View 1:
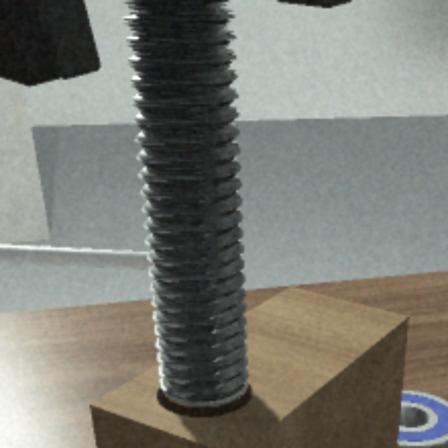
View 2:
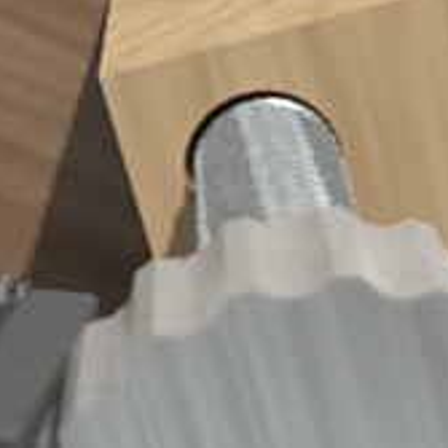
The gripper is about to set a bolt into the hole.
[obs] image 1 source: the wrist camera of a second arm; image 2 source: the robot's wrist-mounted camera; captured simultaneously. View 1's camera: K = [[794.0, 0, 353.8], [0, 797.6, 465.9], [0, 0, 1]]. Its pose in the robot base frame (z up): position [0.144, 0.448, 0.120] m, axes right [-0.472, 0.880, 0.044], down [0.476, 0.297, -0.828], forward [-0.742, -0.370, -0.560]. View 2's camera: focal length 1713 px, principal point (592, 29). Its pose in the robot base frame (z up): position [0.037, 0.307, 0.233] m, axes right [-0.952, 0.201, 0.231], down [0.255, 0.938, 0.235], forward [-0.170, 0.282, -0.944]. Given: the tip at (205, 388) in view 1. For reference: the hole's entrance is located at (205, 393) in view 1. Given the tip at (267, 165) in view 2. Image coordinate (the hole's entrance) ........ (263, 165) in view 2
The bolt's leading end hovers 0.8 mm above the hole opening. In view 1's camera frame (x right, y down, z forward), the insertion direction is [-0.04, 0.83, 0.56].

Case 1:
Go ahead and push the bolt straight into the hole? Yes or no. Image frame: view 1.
Yes. It's lined up and straight, so push it straight in.
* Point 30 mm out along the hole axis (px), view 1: (193, 228)
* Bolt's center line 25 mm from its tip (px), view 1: (196, 252)
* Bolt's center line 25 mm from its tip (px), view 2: (280, 246)
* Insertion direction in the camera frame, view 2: [-0.23, -0.23, 0.94]
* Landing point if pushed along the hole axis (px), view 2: (266, 163)
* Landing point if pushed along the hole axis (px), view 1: (205, 392)
